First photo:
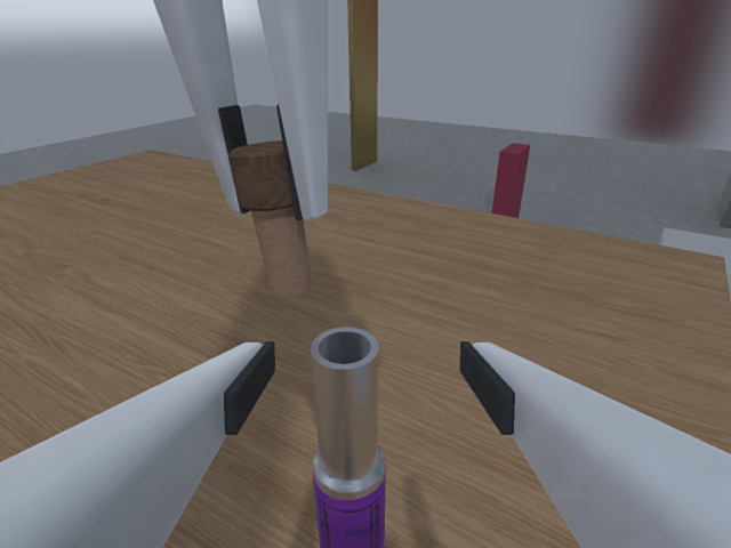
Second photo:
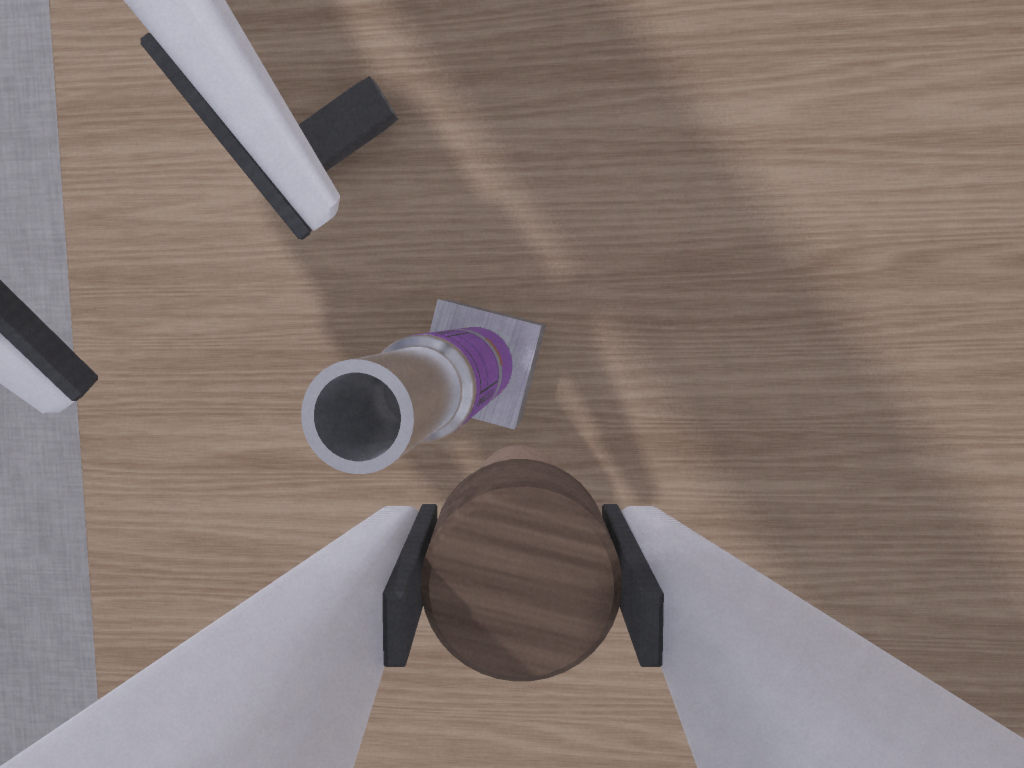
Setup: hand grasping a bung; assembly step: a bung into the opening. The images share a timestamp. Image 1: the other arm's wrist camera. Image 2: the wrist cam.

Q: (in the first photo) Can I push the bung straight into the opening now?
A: Not yet. Swing the bung's back end 4° to the right and 5° nearer to the camera, pivoting on its leading end. Move the bung 16 mm to the right and 27 mm nearer to the camera. Then guide it straight in.
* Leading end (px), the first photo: (290, 286)
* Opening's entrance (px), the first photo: (344, 346)
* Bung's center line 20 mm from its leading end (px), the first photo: (280, 230)
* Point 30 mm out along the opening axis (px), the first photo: (341, 257)
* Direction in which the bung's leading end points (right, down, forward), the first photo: [0.10, 0.91, 0.41]
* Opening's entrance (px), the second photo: (357, 417)
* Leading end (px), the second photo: (518, 487)
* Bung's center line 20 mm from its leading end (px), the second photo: (519, 520)
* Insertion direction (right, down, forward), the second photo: [0.11, -0.09, 0.99]
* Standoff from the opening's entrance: 7 mm
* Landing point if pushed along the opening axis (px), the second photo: (522, 478)
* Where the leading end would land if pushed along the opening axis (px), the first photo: (292, 303)

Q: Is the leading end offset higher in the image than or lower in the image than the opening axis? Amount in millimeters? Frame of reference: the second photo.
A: 10 mm lower
